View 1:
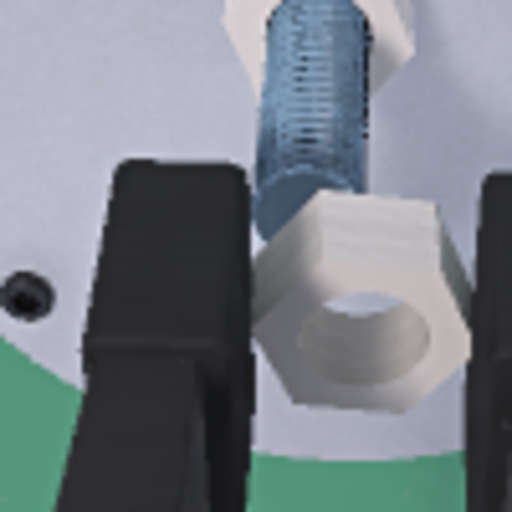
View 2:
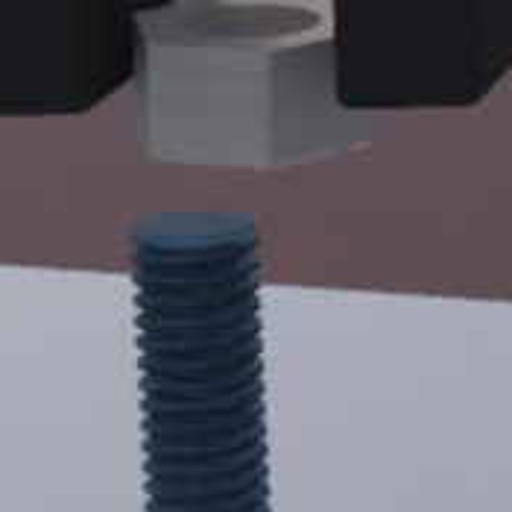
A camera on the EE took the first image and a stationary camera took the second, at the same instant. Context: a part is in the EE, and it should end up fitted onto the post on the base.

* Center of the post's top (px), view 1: [307, 217]
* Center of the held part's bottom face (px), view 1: [361, 268]
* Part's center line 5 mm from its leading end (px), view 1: [363, 310]
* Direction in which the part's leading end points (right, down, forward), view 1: [-0.04, -0.77, 0.64]
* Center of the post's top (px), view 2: [193, 223]
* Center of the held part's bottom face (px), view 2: [250, 137]
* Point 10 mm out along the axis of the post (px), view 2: [187, 88]
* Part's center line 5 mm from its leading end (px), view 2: [250, 69]
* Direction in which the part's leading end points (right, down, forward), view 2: [0.06, 0.90, 0.43]
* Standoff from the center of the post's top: 6.4 mm
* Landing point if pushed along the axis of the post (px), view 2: [254, 223]
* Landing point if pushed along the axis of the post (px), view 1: [362, 221]
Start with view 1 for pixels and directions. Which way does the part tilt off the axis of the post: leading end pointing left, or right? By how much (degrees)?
3.0 degrees left
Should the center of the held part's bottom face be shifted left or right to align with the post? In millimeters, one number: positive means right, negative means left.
-4.7
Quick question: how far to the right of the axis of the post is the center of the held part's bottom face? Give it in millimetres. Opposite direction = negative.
4.7
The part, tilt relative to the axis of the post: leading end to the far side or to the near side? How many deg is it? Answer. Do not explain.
3.3 degrees to the near side
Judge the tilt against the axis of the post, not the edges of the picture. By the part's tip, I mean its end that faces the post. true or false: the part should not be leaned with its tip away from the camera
false
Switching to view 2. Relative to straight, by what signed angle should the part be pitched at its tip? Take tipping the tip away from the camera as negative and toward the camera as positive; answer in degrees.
+4.0°
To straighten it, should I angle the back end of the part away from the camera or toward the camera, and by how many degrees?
Away from the camera, 4.0 degrees
